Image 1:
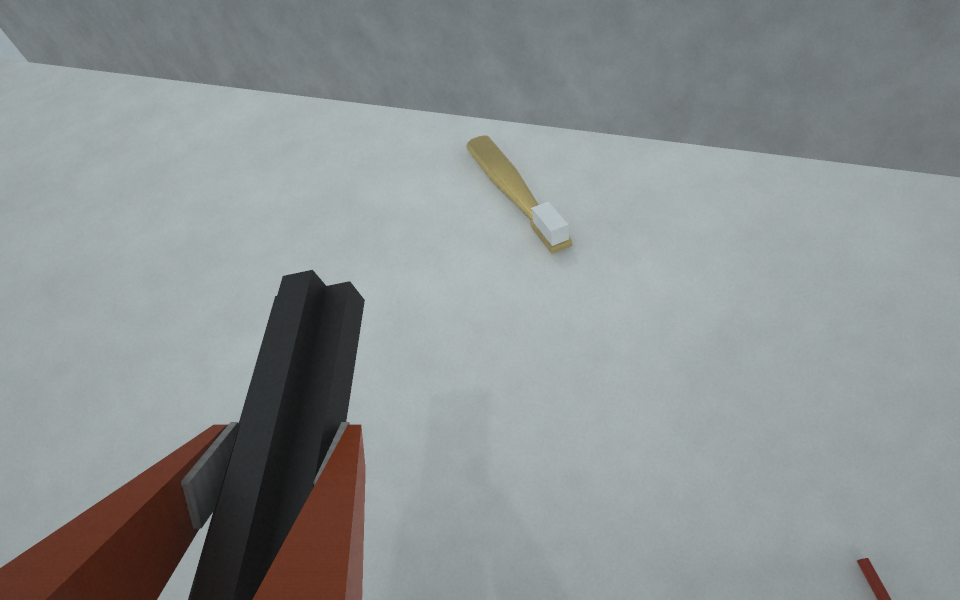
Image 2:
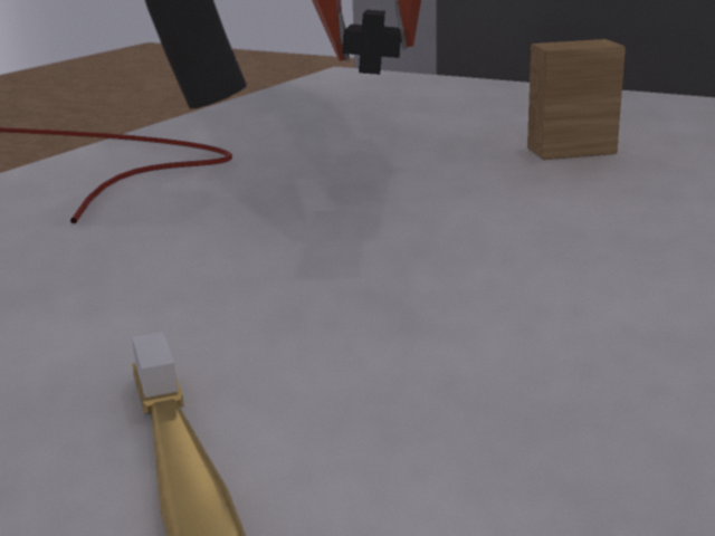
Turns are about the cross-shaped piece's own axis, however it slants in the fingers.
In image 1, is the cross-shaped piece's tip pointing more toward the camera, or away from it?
Away
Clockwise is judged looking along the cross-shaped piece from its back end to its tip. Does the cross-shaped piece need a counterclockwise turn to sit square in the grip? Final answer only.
No
